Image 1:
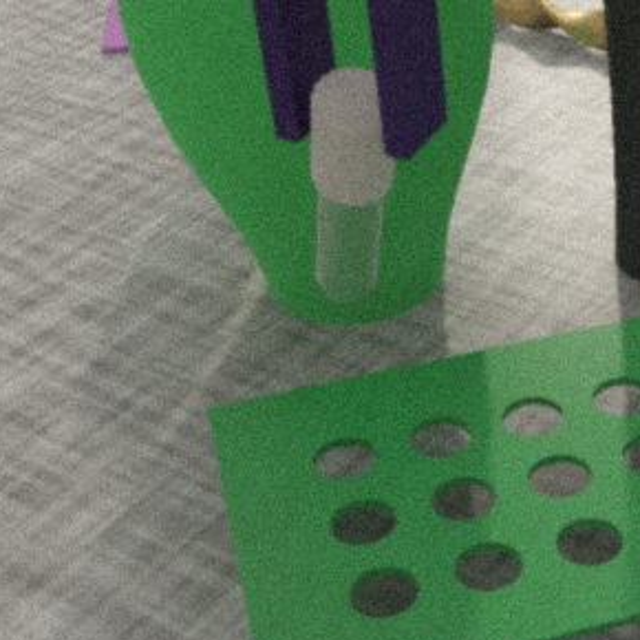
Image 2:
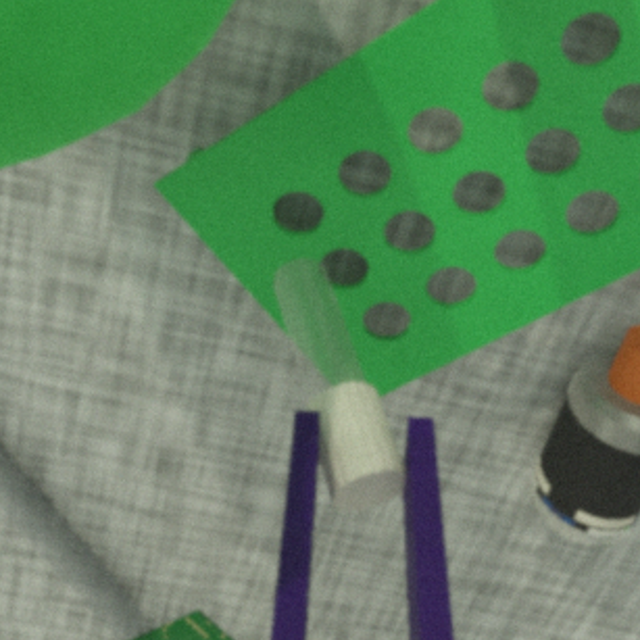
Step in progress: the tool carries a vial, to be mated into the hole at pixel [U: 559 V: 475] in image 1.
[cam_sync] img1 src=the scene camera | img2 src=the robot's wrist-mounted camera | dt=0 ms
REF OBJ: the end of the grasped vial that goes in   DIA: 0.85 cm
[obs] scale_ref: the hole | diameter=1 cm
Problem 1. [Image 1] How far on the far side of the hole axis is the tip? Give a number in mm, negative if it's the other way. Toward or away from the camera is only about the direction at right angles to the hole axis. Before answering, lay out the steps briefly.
Image 1: tip at (346, 280), hole at (559, 475)
Image 2: tip at (298, 274), hole at (479, 194)
Let g be the gap along the axis, d the offset away from image 1's camera, and s the offset to the right in image 1
s ≈ -28.0 mm
In image 1 it looks 30.5 mm out along the axis: 0.75 g + 0.66 d + 0.06 s = 30.5
In image 2 it looks 6.9 mm out along the axis: 0.5 g - 0.85 d - 0.17 s = 6.9
Solving: g = 29.7 mm, d = 15.0 mm
Answer: 15.0

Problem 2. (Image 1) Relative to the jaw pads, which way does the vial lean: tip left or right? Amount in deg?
left, 19 degrees

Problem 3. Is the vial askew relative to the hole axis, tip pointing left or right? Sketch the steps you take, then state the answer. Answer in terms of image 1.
Tip at (346, 280)
30 mm back along its center line: (353, 145)
If it were straight, that would be at (311, 87)
The difference has a component of 37.6 px right
At about 7.83 px/mm, that's 37.6 / 7.83 = 4.8 mm
Its back end leans asin(4.8 / 30) = 9° that way, so its tip points left
Answer: left

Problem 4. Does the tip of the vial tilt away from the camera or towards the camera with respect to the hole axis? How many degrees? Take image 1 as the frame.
away, 23 degrees

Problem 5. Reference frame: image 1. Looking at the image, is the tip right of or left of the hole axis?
left

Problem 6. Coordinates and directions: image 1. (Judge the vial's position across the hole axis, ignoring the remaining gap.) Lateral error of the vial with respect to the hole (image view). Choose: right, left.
Left
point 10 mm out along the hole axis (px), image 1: (556, 426)
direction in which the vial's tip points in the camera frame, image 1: [-0.21, 0.42, 0.89]
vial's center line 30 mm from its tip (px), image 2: (352, 437)
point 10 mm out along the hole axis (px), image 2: (485, 222)
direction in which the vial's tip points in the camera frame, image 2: [-0.27, -0.70, 0.66]
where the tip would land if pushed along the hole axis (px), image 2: (309, 184)
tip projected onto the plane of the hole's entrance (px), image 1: (374, 434)

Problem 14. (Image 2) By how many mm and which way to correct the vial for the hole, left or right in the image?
31.7 mm right

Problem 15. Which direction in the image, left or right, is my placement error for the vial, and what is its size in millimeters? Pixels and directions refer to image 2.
Left, 31.7 mm
